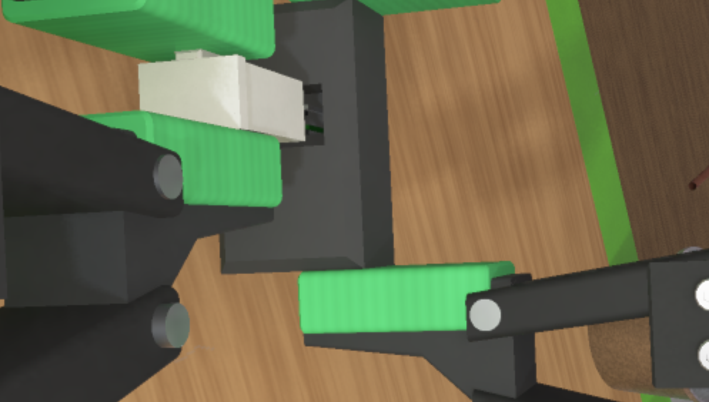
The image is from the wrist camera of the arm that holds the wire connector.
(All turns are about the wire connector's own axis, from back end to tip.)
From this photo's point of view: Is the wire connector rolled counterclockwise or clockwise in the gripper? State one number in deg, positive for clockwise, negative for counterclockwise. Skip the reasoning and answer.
0
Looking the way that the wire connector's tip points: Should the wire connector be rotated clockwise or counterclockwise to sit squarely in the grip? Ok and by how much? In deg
0 degrees
